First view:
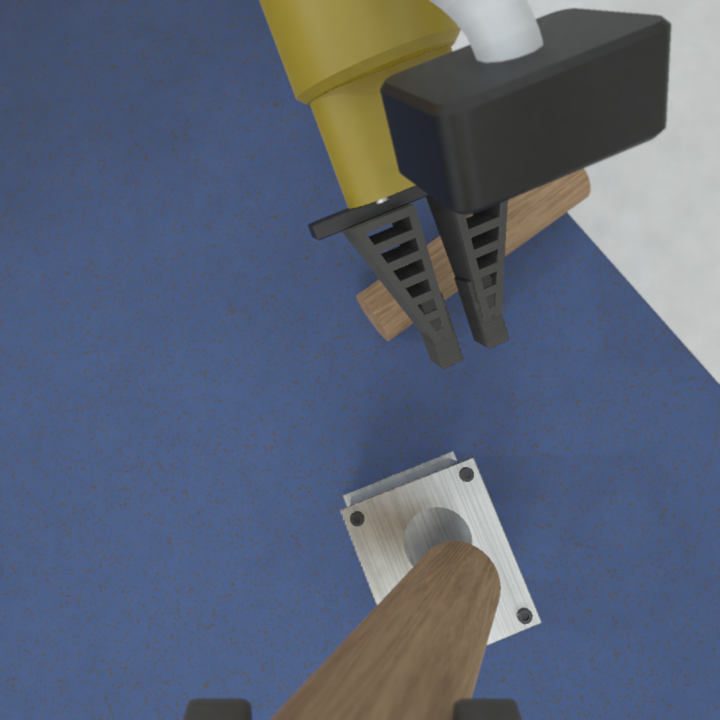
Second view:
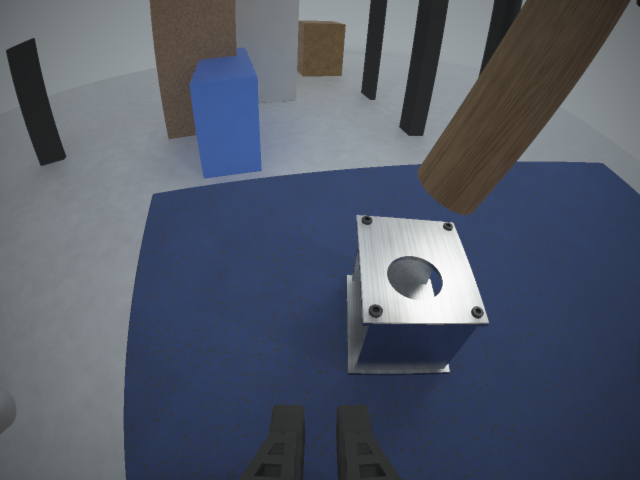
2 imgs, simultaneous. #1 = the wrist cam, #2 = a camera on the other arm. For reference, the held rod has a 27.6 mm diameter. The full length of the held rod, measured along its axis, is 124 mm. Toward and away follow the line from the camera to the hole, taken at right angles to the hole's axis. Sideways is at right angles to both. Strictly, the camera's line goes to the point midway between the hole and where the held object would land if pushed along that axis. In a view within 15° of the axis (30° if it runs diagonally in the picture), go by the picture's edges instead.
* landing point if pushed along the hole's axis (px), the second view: (417, 271)
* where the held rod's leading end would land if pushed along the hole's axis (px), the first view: (437, 552)
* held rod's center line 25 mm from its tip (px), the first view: (444, 606)

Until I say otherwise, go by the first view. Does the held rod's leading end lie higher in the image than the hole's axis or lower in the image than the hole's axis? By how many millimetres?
lower, 4.0 mm
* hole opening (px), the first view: (437, 542)
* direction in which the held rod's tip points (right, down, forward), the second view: [-0.33, 0.61, 0.72]
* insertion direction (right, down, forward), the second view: [-0.05, 0.73, 0.68]
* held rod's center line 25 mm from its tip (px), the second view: (483, 140)

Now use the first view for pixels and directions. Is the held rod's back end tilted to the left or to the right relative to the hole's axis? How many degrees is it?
left, 18°

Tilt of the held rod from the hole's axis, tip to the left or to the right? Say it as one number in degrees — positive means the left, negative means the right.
-18
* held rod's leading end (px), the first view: (457, 583)
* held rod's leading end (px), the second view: (447, 188)
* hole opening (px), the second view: (415, 276)
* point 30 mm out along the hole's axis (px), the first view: (449, 558)
